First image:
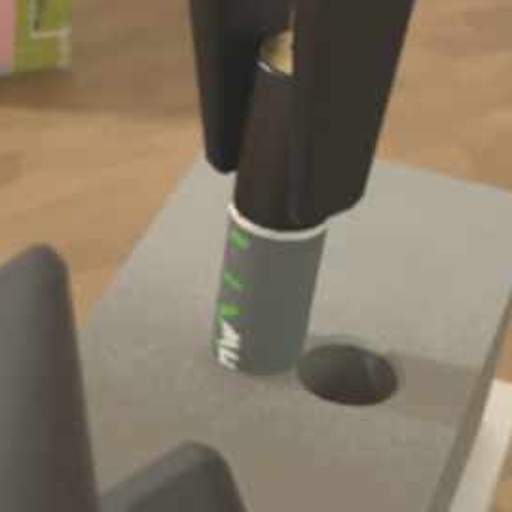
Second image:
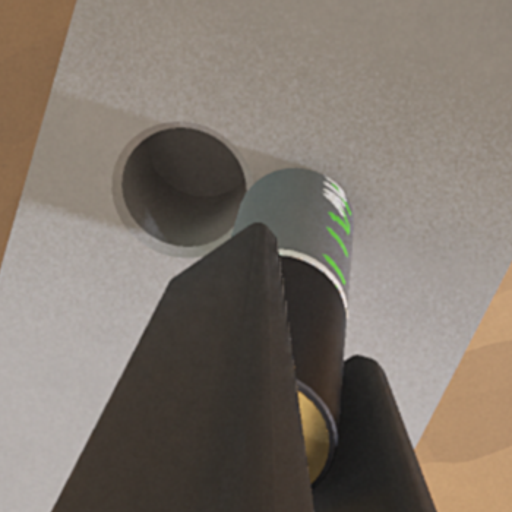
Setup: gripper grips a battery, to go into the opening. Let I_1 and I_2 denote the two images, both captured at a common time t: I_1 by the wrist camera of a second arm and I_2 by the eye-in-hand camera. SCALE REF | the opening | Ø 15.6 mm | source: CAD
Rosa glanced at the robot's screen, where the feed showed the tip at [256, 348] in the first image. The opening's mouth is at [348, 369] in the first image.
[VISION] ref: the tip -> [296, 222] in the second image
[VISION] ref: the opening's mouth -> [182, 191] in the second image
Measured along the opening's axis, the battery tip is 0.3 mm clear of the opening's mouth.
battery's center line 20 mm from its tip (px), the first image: [274, 240]
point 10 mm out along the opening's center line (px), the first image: [358, 317]
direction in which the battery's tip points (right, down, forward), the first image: [-0.06, 0.76, 0.65]
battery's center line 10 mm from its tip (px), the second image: [289, 255]
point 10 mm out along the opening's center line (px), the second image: [170, 221]
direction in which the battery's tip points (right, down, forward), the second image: [0.10, -0.48, 0.87]
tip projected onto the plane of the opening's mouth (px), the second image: [296, 221]
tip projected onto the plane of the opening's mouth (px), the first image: [255, 349]
